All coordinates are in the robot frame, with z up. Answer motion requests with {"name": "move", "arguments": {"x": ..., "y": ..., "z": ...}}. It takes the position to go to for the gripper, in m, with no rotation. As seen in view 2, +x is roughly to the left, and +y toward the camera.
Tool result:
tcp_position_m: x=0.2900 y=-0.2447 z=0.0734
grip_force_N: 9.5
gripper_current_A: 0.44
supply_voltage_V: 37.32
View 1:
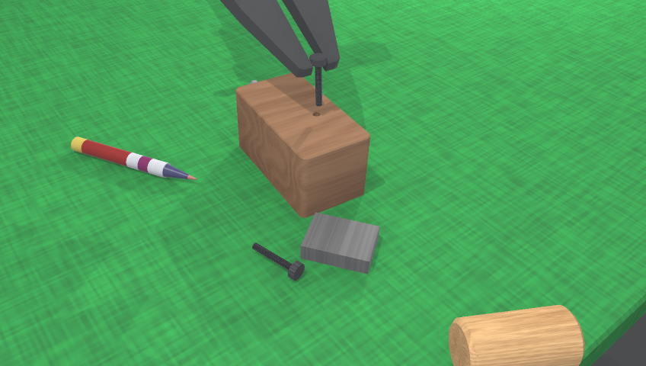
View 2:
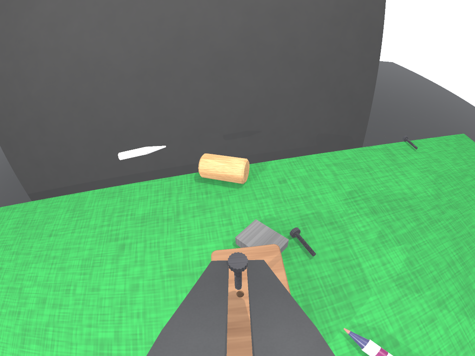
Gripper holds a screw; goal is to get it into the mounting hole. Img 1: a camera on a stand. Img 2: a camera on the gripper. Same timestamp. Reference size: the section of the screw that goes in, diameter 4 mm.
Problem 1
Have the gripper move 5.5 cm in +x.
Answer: {"name": "move", "arguments": {"x": 0.3450, "y": -0.2447, "z": 0.0734}}

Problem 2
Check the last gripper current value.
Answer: 0.44 A
